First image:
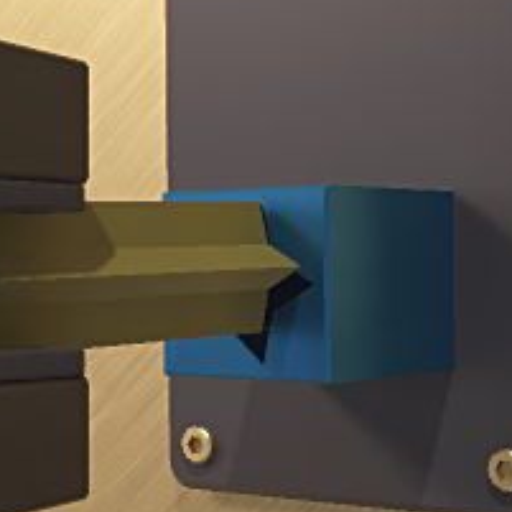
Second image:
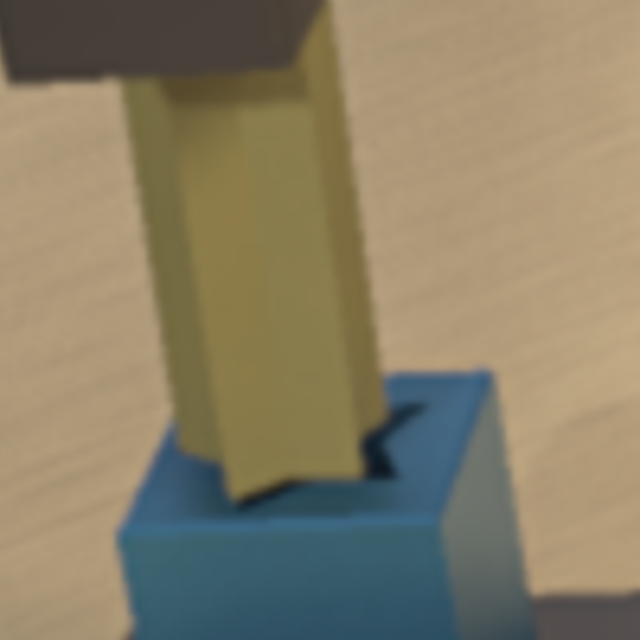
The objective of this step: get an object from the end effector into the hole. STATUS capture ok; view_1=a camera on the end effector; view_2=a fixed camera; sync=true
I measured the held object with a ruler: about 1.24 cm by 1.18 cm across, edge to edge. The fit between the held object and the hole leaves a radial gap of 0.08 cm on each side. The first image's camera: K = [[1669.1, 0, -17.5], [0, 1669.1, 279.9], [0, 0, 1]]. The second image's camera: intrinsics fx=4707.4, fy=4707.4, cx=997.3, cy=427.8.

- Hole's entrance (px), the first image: (240, 284)
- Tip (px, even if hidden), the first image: (245, 266)
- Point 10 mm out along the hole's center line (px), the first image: (179, 286)
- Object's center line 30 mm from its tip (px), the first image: (34, 276)
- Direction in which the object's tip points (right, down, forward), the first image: [0.70, -0.03, 0.72]
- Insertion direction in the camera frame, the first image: [0.68, -0.01, 0.73]
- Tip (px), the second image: (288, 455)
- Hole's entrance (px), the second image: (308, 445)
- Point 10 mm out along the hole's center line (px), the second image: (281, 295)
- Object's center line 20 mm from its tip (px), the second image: (242, 144)
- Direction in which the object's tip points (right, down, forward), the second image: [0.06, 0.89, 0.46]
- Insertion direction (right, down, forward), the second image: [0.09, 0.88, 0.47]
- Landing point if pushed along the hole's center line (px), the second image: (289, 459)
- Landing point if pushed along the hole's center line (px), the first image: (247, 266)
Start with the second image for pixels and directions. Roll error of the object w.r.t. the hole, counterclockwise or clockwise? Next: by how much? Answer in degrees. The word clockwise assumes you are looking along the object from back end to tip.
0°
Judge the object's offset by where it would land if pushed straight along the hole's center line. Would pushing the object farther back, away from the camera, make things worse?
No
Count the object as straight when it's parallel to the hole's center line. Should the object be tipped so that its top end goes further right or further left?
left
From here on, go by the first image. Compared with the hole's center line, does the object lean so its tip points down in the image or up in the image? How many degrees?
Up, 1°
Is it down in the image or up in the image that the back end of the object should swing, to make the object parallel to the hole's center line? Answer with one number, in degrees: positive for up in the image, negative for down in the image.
+1
